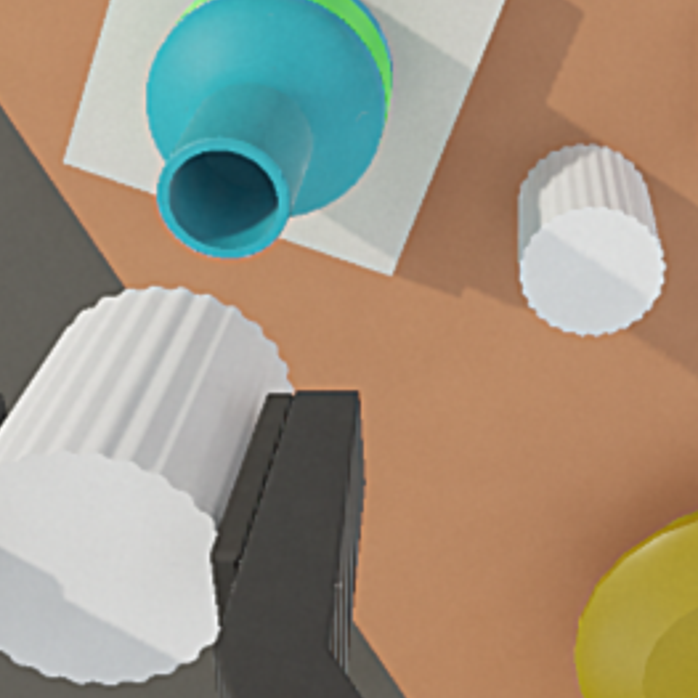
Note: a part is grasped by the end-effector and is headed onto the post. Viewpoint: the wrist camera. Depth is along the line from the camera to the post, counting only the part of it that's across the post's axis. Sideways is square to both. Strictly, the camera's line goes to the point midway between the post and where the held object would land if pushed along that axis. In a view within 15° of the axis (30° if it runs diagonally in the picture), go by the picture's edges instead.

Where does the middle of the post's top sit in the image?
(223, 200)

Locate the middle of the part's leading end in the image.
(173, 392)

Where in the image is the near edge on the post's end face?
(247, 144)

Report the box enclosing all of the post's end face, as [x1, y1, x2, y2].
[156, 138, 290, 259]

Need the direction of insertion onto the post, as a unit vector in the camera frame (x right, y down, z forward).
[-0.04, -0.41, 0.91]

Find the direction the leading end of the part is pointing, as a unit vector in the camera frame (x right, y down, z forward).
[0.00, -0.41, 0.91]

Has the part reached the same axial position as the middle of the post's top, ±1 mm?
no

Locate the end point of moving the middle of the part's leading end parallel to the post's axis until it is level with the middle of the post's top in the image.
(253, 200)

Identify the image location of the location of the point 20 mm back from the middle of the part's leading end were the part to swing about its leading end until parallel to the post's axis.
(113, 536)

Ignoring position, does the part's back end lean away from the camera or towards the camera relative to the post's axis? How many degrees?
away, 1°

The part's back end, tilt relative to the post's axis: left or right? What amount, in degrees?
left, 2°

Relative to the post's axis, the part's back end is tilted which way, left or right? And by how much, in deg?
left, 2°
